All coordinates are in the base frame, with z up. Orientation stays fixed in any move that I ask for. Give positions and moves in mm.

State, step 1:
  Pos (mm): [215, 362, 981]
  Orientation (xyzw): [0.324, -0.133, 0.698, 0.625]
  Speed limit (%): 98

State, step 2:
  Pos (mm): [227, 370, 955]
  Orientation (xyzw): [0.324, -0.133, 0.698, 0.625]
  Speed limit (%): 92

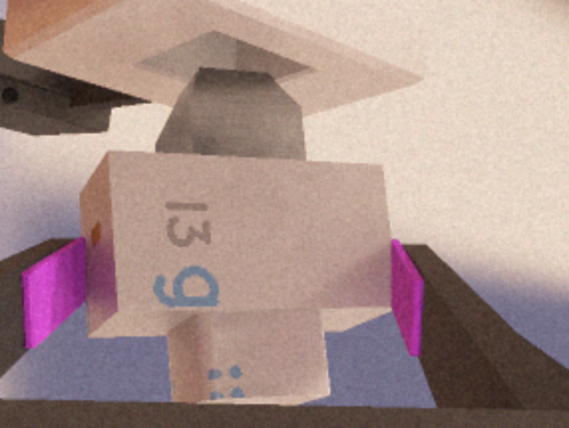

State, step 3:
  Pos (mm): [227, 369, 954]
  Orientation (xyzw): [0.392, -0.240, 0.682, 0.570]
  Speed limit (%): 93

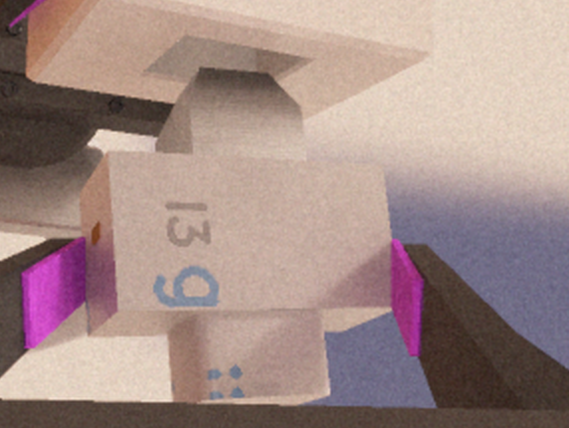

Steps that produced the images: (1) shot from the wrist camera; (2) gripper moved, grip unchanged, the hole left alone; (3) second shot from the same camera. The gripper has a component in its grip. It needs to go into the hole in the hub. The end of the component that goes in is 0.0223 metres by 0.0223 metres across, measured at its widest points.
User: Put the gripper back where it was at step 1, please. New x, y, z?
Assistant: [215, 362, 981]

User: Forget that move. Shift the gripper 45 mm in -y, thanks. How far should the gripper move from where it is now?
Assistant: [0, -45, 0]

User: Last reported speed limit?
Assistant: 93%
